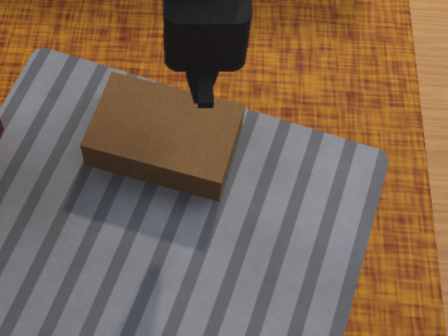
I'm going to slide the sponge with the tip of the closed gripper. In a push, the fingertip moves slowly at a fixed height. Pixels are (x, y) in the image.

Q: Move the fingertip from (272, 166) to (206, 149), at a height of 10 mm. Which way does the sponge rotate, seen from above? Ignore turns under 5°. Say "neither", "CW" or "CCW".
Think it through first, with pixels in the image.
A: In the image, it goes mostly left.
The center of mass is at (164, 135).
The push's line passes through the center of mass.
Pushing left, through the center of mass, slides it with almost no turn.
Answer: neither
